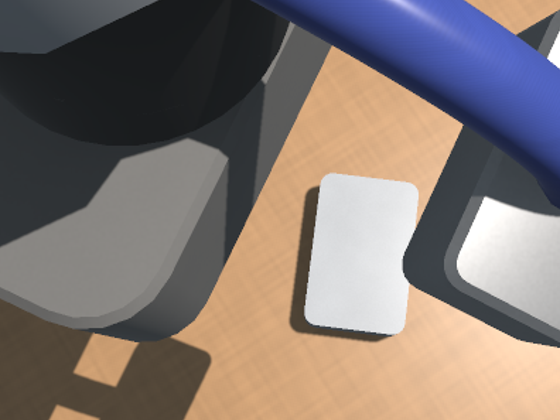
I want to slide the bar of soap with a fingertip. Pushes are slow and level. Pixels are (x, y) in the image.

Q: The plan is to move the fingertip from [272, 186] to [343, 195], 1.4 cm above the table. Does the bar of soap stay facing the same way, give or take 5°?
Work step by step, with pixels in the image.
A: In the image, it goes mostly right.
The center of mass is at [360, 255].
The push's line passes above the center of mass.
Pushing right, above the center of mass, turns it clockwise.
Answer: No.
